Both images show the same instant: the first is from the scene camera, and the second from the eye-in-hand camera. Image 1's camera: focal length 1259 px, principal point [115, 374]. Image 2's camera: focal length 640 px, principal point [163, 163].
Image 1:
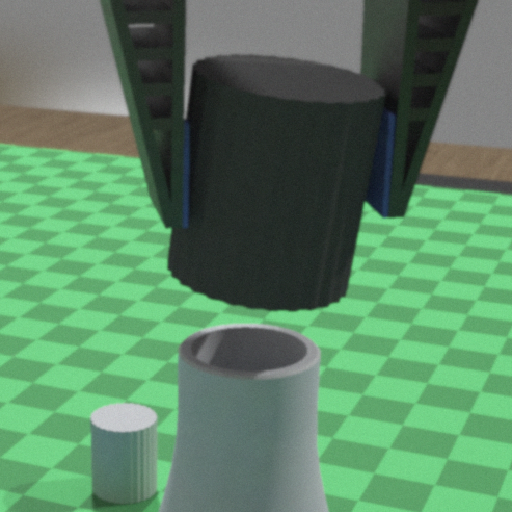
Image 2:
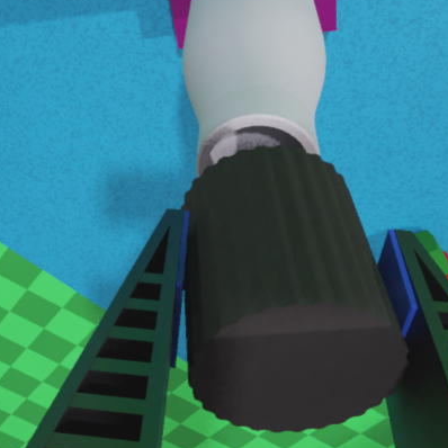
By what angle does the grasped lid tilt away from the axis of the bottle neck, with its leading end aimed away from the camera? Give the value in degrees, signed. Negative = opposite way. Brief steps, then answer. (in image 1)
Leading end at [256, 275]
30 mm back along its center line: [288, 81]
If it were straight, that would be at [263, 78]
The difference has a component of 1.2 px towards the camera
At about 1.3 px/mm, that's 1.2 / 1.3 = 0.9 mm
Its tail end leans asin(0.9 / 30) = 2° that way, so its leading end points away from the camera
=> 2
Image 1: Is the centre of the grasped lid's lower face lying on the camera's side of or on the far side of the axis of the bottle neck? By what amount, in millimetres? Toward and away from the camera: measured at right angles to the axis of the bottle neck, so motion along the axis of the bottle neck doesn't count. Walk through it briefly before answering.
Image 1: leading end at [256, 275], bottle neck at [248, 348]
Image 2: leading end at [264, 213], bottle neck at [257, 169]
Let g be the gap along the axis, d the offset away from image 1's camera, and s the offset to the right in image 1
s ≈ 0.9 mm
In image 1 it looks 11.2 mm out along the axis: 0.92 g + 0.38 d = 11.2
In image 2 it looks 7.3 mm out along the axis: 0.57 g - 0.76 d + 0.31 s = 7.3
Solving: g = 12.2 mm, d = -0.1 mm
=> 0.1 mm to the camera's side
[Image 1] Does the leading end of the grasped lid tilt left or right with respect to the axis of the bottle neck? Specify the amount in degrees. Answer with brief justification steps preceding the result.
Leading end at [256, 275]
30 mm back along its center line: [288, 81]
If it were straight, that would be at [263, 78]
The difference has a component of 24.9 px right
At about 7.0 px/mm, that's 24.9 / 7.0 = 3.6 mm
Its tail end leans asin(3.6 / 30) = 7° that way, so its leading end points left
=> 7 degrees left
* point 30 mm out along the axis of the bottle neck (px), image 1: [254, 160]
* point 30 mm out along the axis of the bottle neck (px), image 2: [263, 289]
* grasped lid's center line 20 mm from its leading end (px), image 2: [283, 309]
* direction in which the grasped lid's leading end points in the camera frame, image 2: [-0.01, -0.61, 0.79]
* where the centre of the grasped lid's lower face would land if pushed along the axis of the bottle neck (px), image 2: [262, 170]
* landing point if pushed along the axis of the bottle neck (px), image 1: [254, 348]
